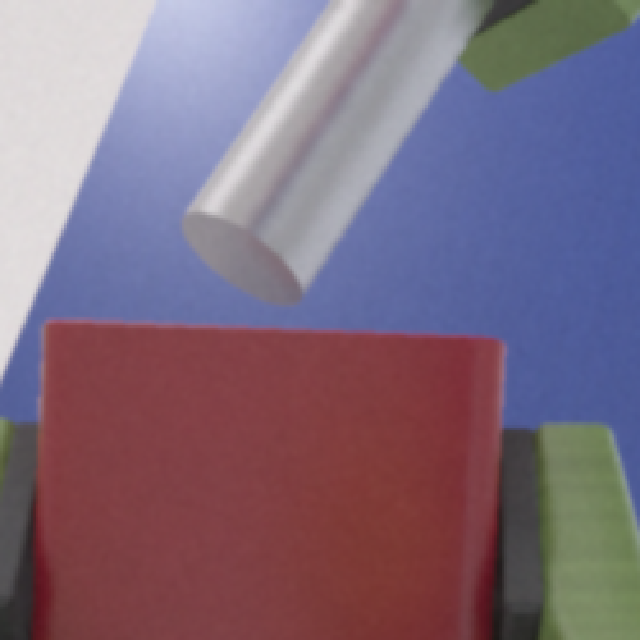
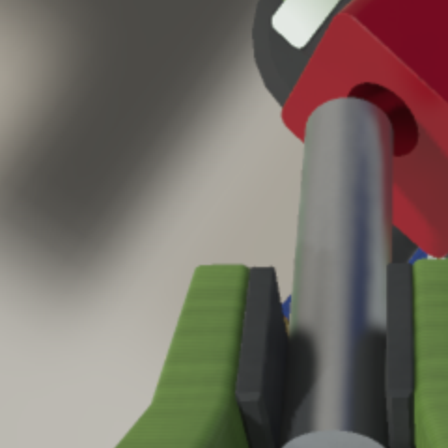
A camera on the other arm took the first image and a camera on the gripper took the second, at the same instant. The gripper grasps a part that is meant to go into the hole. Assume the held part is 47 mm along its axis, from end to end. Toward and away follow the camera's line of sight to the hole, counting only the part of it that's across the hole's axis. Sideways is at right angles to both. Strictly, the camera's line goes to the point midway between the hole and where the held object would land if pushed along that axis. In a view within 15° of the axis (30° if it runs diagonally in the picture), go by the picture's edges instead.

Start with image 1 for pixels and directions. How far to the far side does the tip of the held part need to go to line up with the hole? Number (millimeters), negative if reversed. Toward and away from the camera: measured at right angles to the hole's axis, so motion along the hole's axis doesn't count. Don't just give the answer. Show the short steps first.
Image 1: tip at (241, 260), hole at (251, 357)
Image 2: tip at (349, 134), hole at (382, 120)
Let g be the gap along the axis, d the offset away from image 1's camera, and s the offset to the right in image 1
s ≈ -1.0 mm
In image 1 it looks 6.9 mm out along the axis: 0.99 g - 0.12 d = 6.9
In image 2 it looks 3.9 mm out along the axis: 0.77 g - 0.63 d - 0.14 s = 3.9
Solving: g = 7.3 mm, d = 3.0 mm
Answer: -3.0
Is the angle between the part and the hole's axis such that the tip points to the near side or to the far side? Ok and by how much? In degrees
Near side, 14 degrees
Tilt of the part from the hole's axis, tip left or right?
Left
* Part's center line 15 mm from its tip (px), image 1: (344, 105)
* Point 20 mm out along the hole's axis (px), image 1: (263, 73)
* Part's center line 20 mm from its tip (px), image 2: (343, 254)
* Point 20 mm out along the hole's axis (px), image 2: (288, 218)
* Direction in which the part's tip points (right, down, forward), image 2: [0.00, -0.79, 0.61]
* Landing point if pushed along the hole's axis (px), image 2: (382, 99)
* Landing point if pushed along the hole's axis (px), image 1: (237, 361)
